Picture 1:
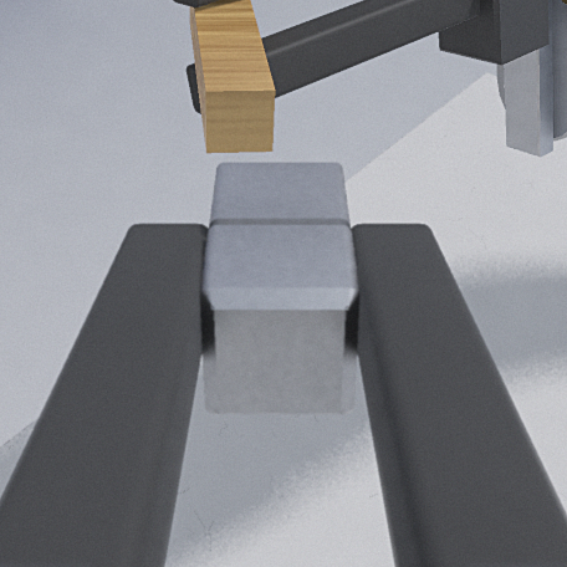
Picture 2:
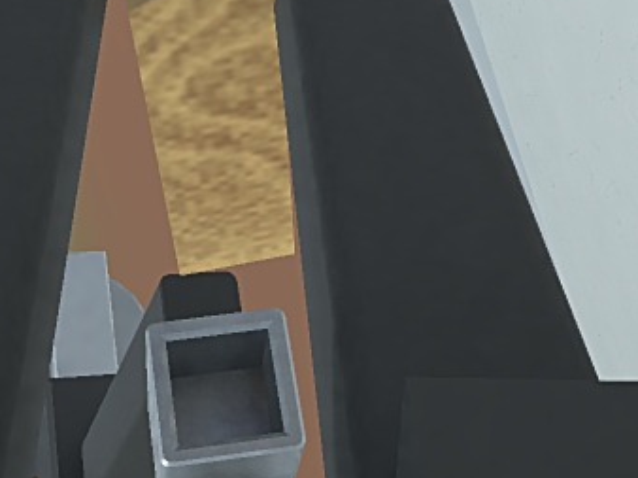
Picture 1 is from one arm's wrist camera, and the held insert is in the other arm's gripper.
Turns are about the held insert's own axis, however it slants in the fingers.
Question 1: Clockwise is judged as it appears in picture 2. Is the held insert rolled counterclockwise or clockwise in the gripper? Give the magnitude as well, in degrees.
counterclockwise, 10°
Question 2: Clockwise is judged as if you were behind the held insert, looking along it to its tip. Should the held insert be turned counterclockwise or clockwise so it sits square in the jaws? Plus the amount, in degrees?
clockwise, 10°
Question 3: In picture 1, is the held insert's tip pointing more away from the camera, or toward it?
toward
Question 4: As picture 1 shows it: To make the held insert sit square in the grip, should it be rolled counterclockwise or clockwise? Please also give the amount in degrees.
counterclockwise, 10°
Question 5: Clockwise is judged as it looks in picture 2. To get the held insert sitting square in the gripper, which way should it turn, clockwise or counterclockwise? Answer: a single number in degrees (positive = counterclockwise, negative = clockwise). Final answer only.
-10
